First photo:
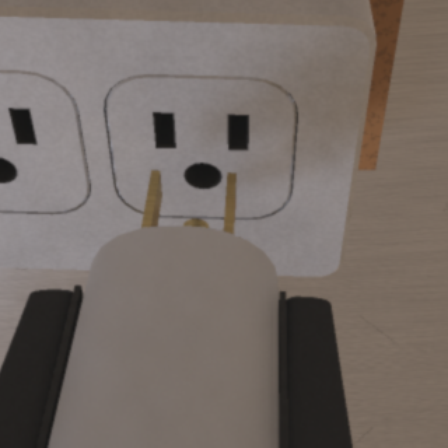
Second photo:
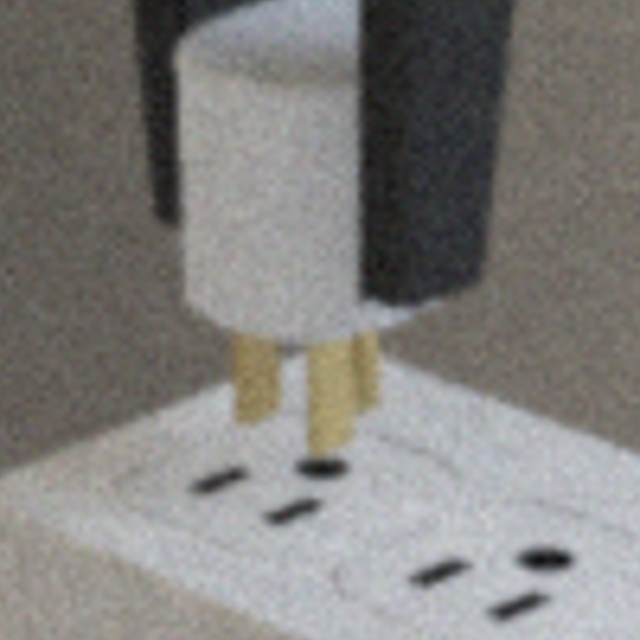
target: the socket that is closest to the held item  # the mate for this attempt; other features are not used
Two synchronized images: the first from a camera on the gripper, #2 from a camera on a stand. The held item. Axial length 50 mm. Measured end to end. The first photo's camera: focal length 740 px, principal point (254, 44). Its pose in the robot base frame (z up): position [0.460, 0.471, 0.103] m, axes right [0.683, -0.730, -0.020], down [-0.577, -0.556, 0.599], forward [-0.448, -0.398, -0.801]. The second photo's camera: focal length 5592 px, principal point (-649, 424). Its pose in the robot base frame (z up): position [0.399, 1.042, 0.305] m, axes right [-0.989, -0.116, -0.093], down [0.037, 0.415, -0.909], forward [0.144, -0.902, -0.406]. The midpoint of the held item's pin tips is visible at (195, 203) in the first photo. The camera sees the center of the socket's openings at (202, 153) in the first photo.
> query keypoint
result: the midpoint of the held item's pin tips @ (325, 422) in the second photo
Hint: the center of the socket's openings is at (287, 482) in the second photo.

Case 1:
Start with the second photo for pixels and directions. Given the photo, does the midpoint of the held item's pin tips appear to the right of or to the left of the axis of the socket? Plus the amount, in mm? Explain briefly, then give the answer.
Tip at (325, 422), socket at (287, 482)
Gap along the axis ≈ 6.4 mm
Pushed straight in, it lands at (326, 470)
Its miss has a component of 40.0 px to the right
Scale that way ≈ 8.29 px/mm
Offset = 40.0 / 8.29 = 4.8 mm
So: Right, 4.8 mm
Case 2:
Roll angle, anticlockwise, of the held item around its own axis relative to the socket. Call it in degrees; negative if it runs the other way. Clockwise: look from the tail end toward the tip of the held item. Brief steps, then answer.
Across its tip, its midline runs from (276, 443) to (373, 402)
Matched to the socket, that would run from (276, 443) to (373, 402)
So it's rolled about 0°
So: 0
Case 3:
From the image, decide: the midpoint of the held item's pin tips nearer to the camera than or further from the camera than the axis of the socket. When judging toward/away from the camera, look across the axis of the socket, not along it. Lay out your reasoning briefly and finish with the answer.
The second photo: tip at (325, 422), socket at (287, 482)
The first photo: tip at (195, 203), socket at (202, 153)
Let g be the gap along the axis, d the offset away from the second photo's camera, and s the offset to the right in the second photo
s ≈ 4.8 mm
In the second photo it looks 7.2 mm out along the axis: 0.91 g + 0.43 d = 7.2
In the first photo it looks -0.3 mm across the axis (right is positive): 0.79 d - 0.61 s = -0.3
Solving: g = 6.3 mm, d = 3.3 mm
So: Further
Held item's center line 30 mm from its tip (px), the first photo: (177, 366)
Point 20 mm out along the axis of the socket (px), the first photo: (192, 245)
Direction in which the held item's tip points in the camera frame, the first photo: [0.02, -0.60, 0.80]
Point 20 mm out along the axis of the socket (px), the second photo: (282, 333)
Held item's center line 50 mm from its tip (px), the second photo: (316, 39)
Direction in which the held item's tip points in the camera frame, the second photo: [0.09, 0.91, 0.41]
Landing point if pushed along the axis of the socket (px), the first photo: (198, 175)
